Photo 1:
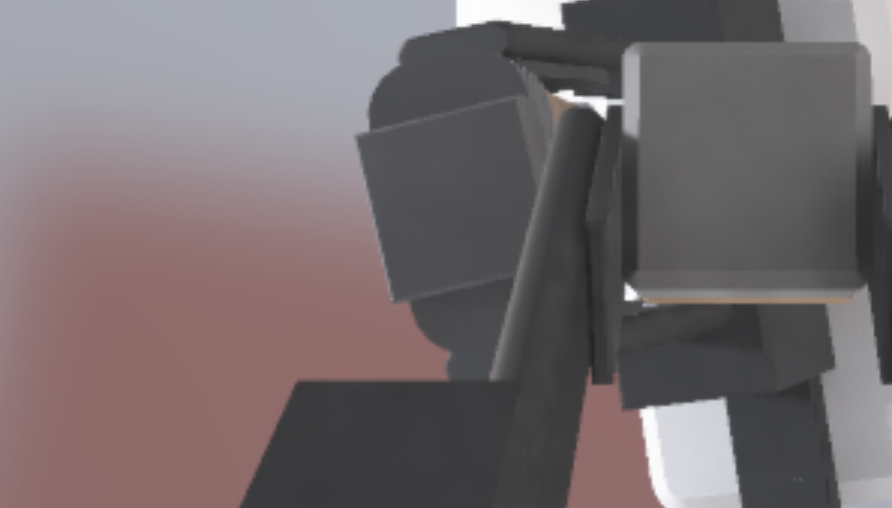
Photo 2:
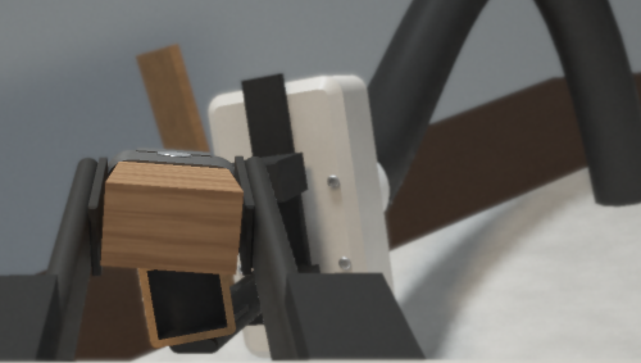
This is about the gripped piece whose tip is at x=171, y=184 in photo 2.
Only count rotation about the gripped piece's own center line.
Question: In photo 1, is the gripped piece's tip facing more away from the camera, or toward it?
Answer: toward
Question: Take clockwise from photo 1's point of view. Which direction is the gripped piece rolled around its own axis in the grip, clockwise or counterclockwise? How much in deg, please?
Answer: counterclockwise, 4 degrees
